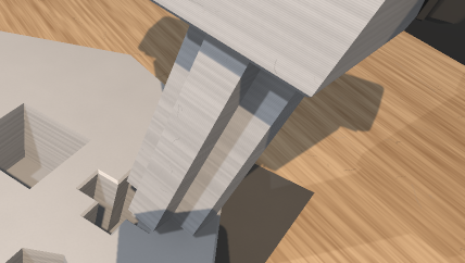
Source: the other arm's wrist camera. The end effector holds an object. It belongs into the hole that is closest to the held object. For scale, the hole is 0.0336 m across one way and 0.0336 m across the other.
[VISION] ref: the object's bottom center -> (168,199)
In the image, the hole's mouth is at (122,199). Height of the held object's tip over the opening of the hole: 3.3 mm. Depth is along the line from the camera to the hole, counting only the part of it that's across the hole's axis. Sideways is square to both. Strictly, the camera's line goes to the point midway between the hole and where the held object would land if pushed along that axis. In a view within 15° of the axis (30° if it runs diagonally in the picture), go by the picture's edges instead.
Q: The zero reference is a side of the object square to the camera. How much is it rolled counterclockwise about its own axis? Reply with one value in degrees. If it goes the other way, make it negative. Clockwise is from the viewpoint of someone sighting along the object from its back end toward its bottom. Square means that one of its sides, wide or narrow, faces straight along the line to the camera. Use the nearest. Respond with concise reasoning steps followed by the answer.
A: Across its bottom, its midline runs from (137,173) to (202,227)
Square to the camera, that would run from (130,181) to (209,219)
So it's rolled about 19° clockwise
=> -19
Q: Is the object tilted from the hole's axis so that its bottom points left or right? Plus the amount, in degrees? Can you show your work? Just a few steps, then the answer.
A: Bottom at (168,199)
50 mm back along its center line: (232,85)
If it were straight, that would be at (215,79)
The difference has a component of 18.2 px right
At about 3.65 px/mm, that's 18.2 / 3.65 = 5.0 mm
Its back end leans asin(5.0 / 50) = 6° that way, so its bottom points left
=> 6° left
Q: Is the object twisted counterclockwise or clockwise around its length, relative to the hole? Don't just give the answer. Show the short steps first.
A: Across its bottom, its midline runs from (137,173) to (202,227)
Matched to the hole, that would run from (133,176) to (205,224)
So it's rolled about 8° clockwise
=> clockwise
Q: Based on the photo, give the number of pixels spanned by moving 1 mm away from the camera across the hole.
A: 1.8
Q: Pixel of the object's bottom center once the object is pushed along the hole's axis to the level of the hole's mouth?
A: (166,205)
